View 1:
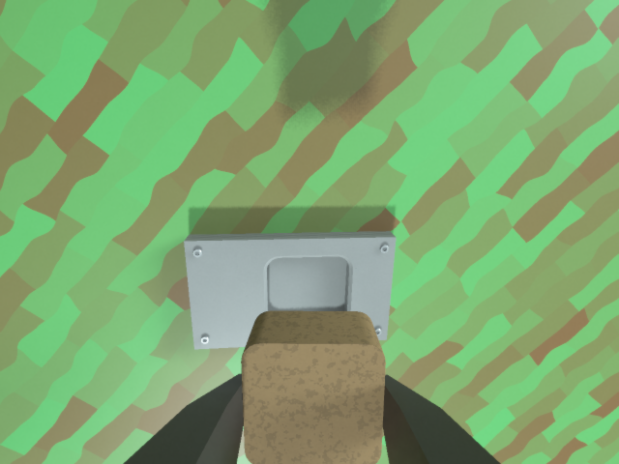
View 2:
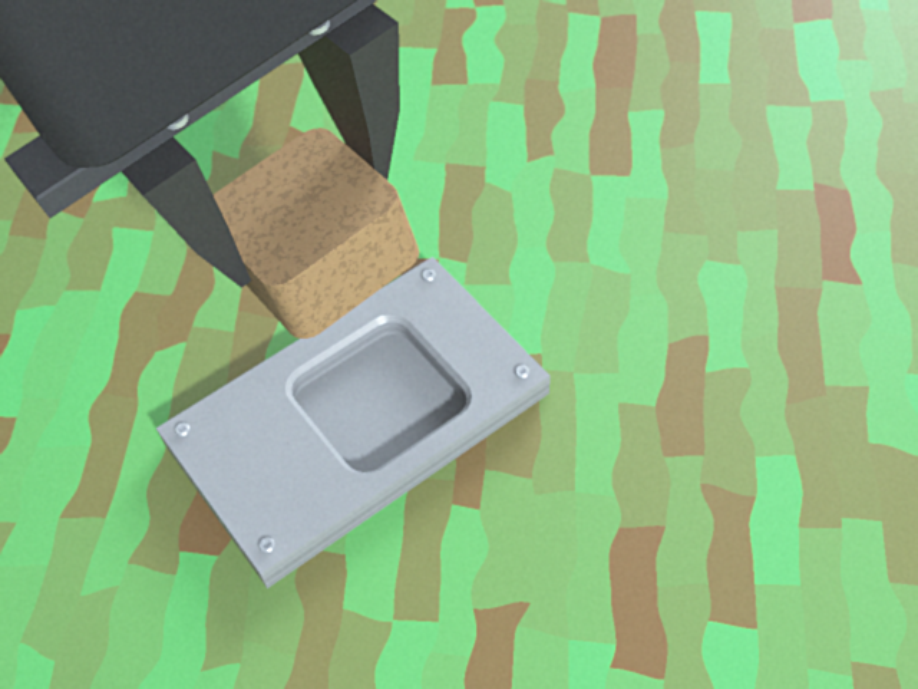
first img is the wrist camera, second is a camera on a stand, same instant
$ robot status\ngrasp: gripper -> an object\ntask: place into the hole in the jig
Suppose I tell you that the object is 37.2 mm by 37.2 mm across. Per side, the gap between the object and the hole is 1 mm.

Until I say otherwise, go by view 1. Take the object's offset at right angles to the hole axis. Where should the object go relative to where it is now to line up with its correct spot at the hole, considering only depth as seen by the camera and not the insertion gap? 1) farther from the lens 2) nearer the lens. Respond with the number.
1
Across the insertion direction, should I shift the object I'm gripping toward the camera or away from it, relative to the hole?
I should shift it away from the camera.
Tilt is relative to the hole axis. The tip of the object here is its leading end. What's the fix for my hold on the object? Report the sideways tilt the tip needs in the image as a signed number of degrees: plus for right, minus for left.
-5°
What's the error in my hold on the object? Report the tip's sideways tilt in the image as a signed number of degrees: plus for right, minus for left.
5°
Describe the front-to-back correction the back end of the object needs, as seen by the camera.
Leaning away from the camera
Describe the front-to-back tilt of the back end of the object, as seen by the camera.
Leaning toward the camera
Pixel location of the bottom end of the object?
(313, 365)
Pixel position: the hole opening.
(308, 296)
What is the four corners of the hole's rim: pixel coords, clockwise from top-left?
(266, 259), (350, 257), (346, 330), (268, 333)
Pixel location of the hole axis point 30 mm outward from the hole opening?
(315, 331)
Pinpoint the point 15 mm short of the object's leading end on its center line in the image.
(313, 395)
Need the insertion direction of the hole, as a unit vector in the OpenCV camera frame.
[-0.10, -0.30, 0.95]
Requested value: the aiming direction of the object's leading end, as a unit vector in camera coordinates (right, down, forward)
[0.01, -0.19, 0.98]
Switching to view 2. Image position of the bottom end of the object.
(324, 258)
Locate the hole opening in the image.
(377, 391)
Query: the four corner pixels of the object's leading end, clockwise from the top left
(224, 262), (343, 178), (427, 254), (302, 346)
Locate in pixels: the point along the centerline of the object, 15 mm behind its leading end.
(304, 217)
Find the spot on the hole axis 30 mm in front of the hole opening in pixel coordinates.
(365, 329)
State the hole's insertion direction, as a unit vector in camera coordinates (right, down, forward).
[0.05, 0.57, 0.82]
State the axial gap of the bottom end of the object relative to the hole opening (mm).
57.4
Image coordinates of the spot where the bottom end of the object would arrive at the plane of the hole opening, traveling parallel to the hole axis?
(353, 385)
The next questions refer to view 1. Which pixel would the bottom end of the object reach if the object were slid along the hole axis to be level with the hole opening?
(299, 285)
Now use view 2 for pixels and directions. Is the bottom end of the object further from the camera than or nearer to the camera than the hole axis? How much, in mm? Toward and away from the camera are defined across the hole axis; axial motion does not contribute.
3.5 mm further
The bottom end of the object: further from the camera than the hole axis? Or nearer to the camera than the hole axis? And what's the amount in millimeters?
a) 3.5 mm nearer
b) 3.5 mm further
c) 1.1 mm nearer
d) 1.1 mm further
b
